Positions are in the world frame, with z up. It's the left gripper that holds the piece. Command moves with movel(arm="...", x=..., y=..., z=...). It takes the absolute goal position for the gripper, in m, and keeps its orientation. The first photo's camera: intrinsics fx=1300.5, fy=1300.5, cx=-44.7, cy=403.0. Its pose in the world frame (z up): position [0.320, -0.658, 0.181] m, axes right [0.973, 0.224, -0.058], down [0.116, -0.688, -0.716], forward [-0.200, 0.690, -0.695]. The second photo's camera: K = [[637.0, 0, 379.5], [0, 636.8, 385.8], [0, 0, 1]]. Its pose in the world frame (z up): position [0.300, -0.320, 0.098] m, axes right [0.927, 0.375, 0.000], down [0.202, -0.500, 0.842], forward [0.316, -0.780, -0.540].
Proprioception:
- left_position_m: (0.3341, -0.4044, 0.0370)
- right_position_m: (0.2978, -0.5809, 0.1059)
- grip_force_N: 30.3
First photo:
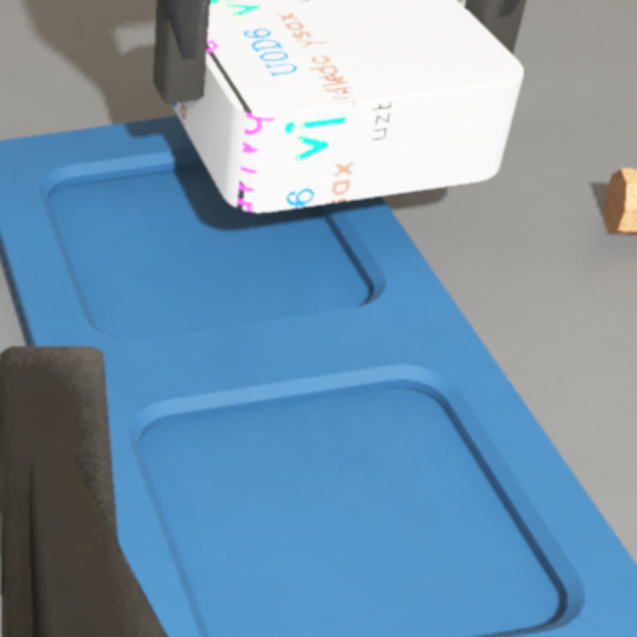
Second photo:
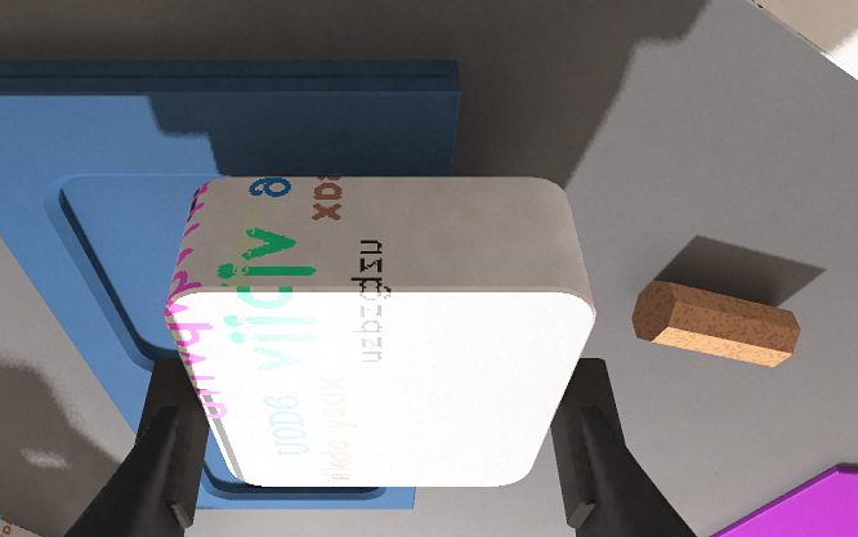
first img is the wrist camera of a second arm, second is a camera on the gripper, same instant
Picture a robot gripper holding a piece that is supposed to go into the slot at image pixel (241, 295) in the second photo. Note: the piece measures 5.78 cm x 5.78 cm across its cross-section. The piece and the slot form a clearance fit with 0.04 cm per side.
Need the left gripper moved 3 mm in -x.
movel(arm="left", x=0.3311, y=-0.4044, z=0.0370)
